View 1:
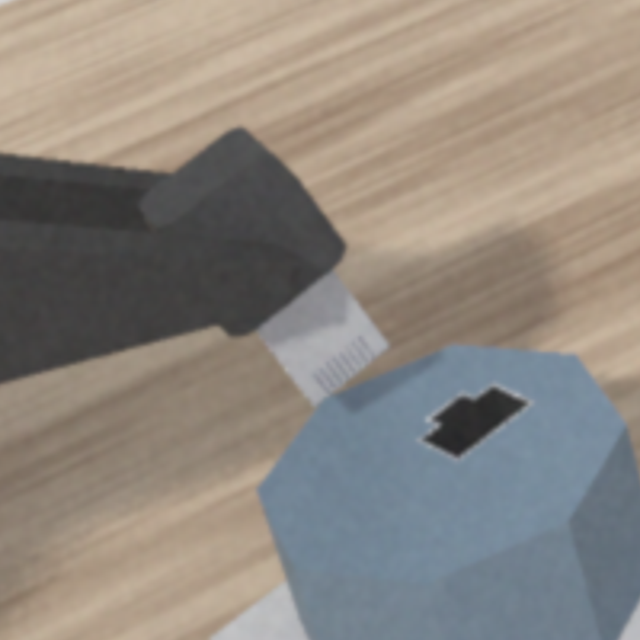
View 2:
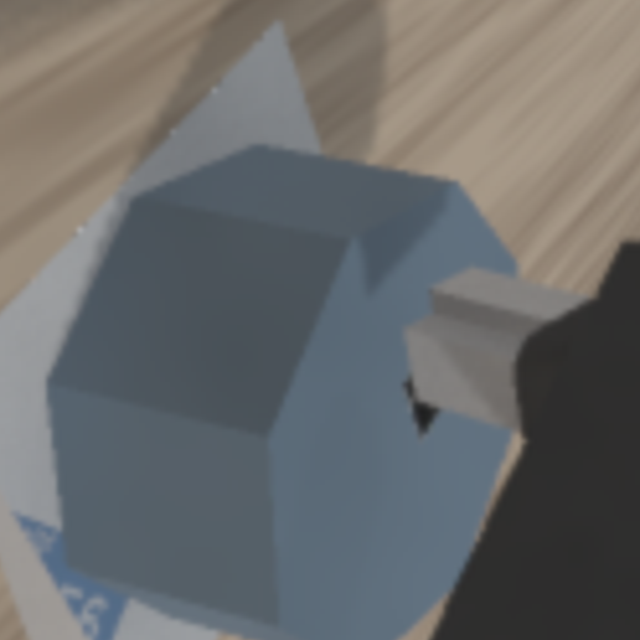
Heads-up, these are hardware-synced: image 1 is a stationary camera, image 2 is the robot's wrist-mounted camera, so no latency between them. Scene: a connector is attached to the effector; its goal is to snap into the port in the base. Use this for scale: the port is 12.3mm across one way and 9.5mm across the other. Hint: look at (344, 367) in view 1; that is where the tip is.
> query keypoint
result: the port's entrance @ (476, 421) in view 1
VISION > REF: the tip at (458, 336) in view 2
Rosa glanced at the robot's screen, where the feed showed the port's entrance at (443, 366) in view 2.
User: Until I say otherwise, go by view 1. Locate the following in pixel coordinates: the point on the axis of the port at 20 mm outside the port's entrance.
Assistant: (438, 291)

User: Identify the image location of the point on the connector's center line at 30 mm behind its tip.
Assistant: (213, 193)

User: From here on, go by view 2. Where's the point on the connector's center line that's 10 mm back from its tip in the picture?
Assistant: (545, 360)

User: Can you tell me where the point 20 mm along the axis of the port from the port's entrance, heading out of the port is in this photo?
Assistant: (636, 409)

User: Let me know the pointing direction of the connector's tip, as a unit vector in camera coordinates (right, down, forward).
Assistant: [-0.81, -0.20, 0.55]

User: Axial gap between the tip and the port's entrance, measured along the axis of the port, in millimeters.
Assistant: 8 mm

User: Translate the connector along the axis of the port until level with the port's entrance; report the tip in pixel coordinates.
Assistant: (370, 317)

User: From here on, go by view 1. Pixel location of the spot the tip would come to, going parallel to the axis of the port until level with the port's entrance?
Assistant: (361, 421)

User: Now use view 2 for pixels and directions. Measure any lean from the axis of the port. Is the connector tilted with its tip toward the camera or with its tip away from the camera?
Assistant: It's tilted 17° with its tip away from the camera.

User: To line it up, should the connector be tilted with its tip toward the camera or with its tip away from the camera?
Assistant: Tilt it 17° with its tip toward the camera.

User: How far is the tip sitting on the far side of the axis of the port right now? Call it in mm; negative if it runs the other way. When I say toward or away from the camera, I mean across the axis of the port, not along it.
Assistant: -15

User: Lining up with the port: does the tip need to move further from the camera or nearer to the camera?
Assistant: Further

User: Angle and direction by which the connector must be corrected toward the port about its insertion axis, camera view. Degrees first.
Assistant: 17° counterclockwise
